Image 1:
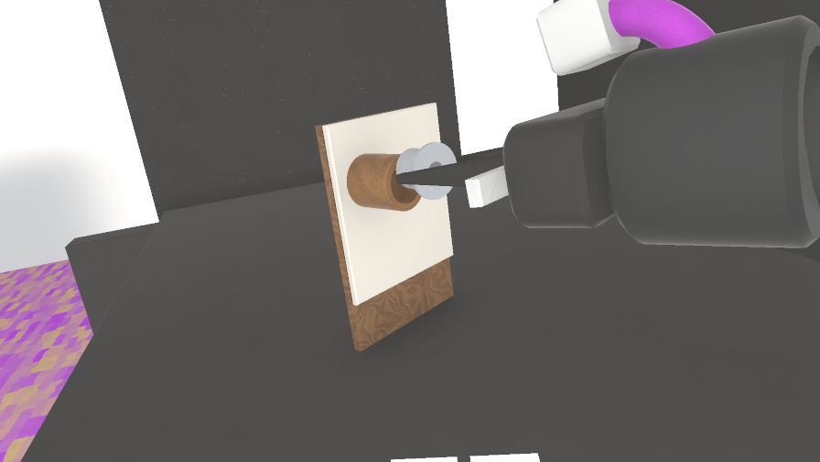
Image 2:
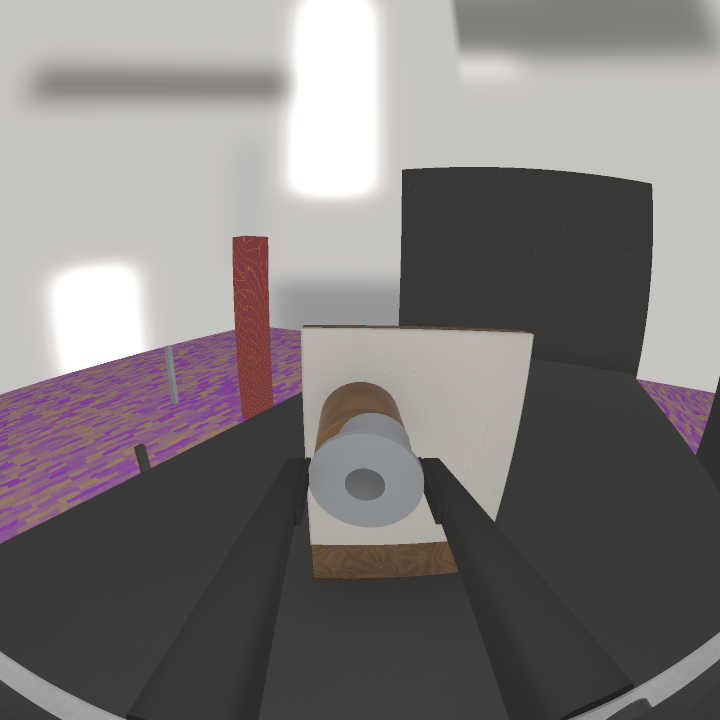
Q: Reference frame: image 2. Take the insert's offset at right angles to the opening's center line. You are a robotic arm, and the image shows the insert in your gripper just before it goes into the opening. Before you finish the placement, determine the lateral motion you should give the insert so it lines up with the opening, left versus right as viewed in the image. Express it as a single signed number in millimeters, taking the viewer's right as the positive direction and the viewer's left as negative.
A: -3.6 mm

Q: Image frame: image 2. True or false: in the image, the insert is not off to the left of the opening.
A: True

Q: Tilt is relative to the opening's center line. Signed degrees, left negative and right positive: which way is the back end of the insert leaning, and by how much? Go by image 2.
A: -10.0°

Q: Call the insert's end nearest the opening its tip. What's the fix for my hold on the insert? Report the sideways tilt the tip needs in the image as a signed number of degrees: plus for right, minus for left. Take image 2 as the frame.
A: -10.0°

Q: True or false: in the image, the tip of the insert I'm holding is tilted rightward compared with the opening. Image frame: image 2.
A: True

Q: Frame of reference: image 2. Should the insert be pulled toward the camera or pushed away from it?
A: pushed

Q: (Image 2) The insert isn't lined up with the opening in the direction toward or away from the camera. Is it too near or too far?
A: Too near

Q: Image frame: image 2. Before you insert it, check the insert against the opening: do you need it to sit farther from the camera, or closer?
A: Farther
